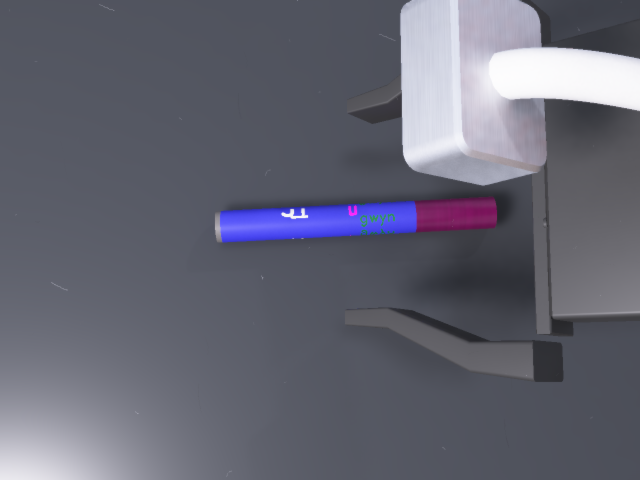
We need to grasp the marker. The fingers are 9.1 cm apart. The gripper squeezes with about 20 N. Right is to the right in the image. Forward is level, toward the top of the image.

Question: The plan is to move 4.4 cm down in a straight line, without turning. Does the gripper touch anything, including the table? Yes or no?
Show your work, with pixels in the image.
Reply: Path of the gripper's tip: (359, 212) to (355, 229)
Height above the table: 4.0 cm to -0.4 cm
After 3.2 cm, a finger hits the table at (369, 132).
Answer: Yes
